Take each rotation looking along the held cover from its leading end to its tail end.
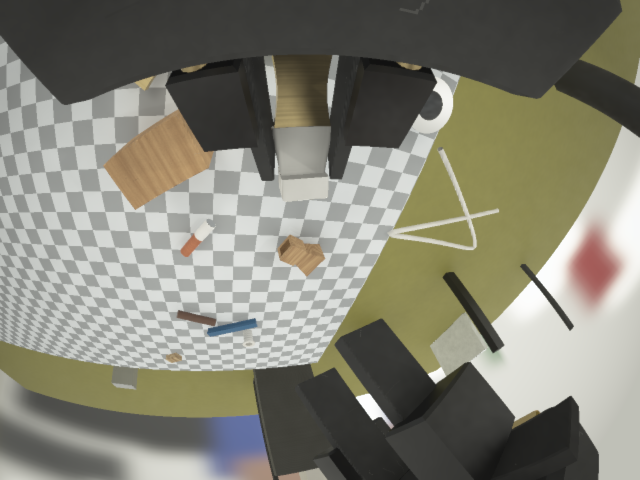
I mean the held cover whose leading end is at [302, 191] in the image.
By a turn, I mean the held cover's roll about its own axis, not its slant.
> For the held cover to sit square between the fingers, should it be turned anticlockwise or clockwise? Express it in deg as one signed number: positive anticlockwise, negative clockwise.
10
